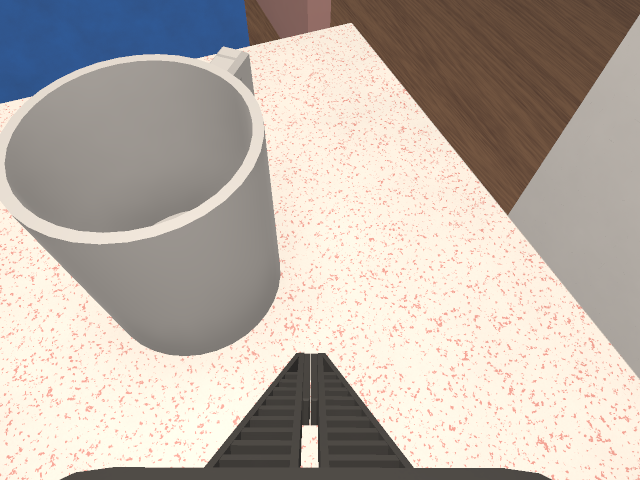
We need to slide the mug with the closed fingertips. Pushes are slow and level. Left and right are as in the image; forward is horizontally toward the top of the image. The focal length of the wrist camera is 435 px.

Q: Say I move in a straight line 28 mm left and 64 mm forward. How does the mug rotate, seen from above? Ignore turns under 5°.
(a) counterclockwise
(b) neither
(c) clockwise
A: a

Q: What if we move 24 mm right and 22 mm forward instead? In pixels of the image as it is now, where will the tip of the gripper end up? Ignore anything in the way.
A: (370, 311)

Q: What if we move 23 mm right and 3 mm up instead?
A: (371, 362)

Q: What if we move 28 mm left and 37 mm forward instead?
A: (245, 275)

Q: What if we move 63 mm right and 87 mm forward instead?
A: (441, 187)
